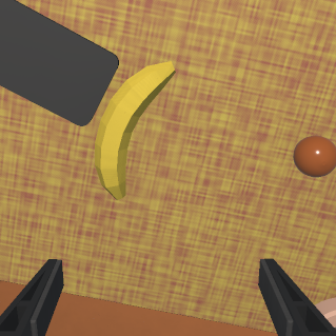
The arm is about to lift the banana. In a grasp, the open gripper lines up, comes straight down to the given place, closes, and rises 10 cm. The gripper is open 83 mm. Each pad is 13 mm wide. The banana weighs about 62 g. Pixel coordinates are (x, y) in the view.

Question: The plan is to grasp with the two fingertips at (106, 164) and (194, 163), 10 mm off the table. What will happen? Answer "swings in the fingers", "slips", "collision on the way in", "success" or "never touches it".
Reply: collision on the way in
